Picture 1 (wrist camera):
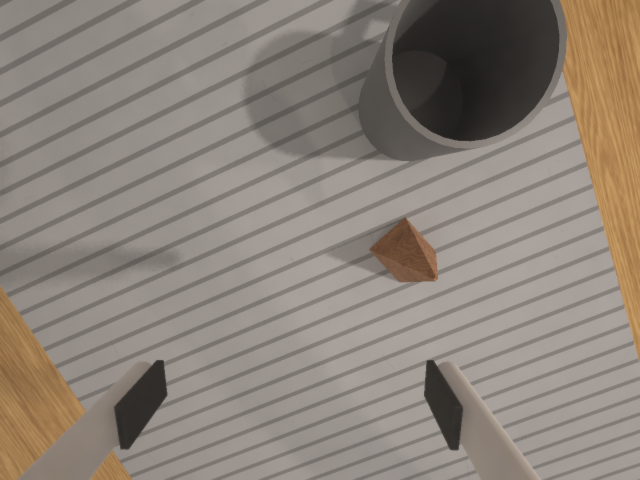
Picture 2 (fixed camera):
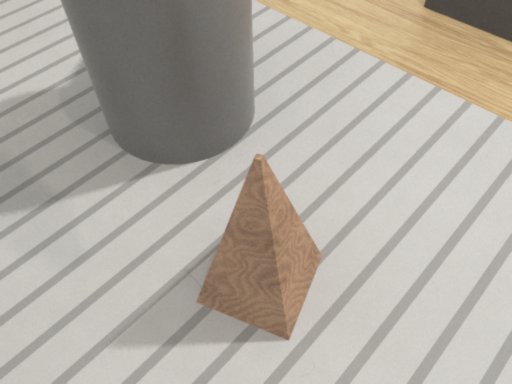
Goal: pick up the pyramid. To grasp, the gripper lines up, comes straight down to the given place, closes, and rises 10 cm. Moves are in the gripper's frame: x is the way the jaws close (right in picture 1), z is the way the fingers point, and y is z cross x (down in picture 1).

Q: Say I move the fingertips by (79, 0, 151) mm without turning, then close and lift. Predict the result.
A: It's held firmly, and lifts cleanly.
